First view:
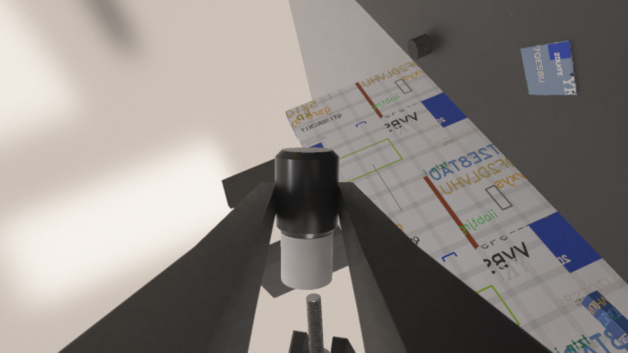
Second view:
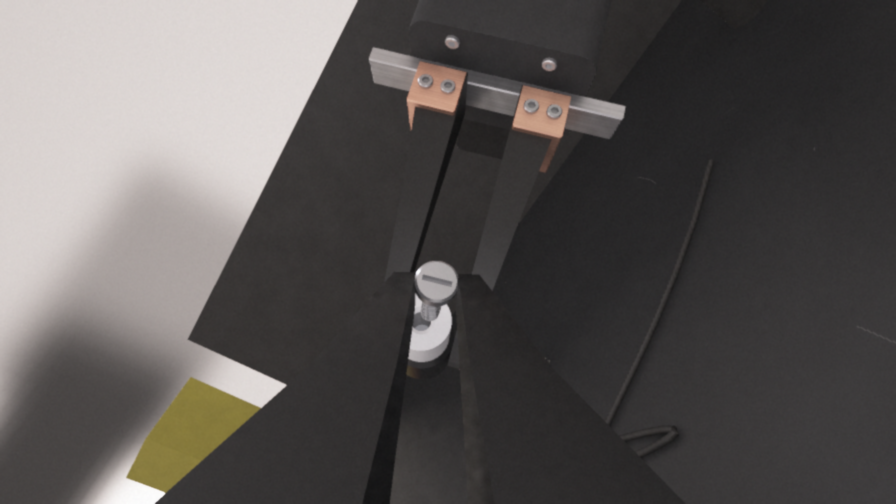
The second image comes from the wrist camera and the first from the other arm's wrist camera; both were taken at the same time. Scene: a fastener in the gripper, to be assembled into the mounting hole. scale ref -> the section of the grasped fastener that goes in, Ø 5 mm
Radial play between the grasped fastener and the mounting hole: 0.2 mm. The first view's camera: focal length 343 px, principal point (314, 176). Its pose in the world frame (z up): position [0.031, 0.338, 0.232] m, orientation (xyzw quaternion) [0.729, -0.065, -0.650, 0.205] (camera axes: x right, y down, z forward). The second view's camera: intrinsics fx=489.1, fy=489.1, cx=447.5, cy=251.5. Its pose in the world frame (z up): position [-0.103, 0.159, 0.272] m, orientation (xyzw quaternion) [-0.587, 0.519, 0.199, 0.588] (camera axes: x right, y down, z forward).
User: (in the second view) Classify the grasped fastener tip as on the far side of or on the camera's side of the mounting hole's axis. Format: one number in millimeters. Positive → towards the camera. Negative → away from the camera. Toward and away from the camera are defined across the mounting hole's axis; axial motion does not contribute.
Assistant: -0.3
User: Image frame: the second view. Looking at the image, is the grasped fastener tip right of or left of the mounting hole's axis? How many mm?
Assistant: right, 2.4 mm
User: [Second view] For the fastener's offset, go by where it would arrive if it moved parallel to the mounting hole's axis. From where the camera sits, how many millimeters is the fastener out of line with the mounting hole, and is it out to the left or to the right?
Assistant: 2.4 mm, to the right
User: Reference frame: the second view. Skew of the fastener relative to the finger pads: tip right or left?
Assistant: left
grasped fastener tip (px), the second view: (429, 312)
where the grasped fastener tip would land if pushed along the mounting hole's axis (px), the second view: (429, 318)
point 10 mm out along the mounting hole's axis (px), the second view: (420, 309)
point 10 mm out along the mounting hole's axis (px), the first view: (306, 305)
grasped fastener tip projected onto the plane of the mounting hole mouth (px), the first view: (313, 278)
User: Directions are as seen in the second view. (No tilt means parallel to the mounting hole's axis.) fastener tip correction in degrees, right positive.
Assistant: 3
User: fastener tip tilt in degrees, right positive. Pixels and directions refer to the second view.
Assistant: -3
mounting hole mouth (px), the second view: (421, 320)
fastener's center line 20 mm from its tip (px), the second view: (435, 288)
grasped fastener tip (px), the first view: (313, 296)
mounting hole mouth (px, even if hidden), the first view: (306, 277)
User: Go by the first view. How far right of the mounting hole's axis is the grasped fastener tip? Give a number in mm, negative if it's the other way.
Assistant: 2.2
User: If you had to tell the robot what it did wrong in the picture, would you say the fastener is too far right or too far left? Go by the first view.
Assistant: I'd say it's too far right.
